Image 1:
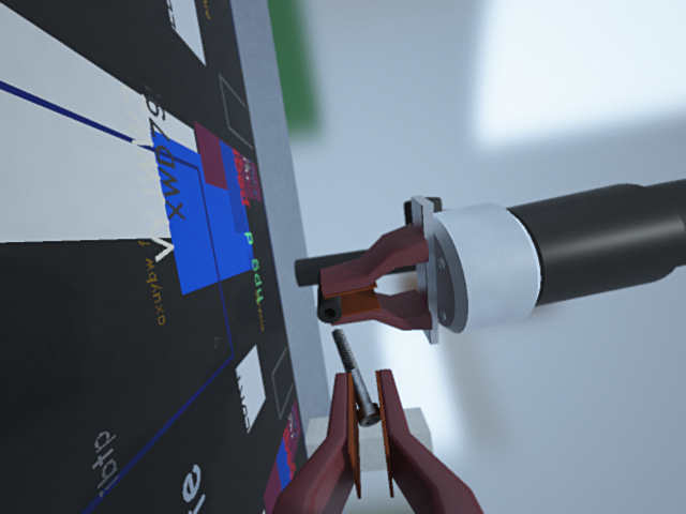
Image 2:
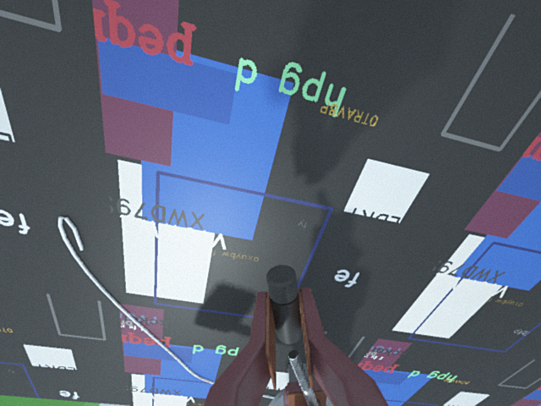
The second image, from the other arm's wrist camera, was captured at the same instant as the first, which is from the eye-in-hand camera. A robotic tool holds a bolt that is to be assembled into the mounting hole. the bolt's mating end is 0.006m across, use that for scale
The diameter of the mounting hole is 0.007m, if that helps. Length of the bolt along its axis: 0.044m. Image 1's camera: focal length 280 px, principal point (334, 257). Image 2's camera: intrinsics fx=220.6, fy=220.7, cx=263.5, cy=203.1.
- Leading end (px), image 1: (337, 331)
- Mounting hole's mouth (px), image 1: (329, 313)
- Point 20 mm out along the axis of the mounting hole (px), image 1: (330, 339)
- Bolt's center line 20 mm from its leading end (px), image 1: (350, 366)
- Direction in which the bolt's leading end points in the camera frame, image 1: [-0.29, -0.56, 0.77]
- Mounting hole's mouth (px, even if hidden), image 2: (289, 331)
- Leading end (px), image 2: (293, 354)
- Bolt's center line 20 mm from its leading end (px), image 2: (304, 381)
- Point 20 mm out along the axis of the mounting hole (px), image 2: (292, 353)
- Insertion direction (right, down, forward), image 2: [-0.14, -0.89, -0.43]
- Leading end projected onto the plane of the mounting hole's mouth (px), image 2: (290, 337)
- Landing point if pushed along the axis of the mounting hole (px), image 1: (335, 313)

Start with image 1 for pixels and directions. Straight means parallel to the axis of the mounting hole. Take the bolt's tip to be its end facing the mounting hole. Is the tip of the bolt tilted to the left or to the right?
The tip is tilted to the left.

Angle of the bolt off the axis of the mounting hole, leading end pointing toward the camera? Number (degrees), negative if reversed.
10.2

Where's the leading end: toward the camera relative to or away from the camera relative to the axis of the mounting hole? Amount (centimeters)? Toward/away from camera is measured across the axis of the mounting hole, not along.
0.0 cm

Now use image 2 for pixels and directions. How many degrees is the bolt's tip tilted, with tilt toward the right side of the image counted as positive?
-11.3°
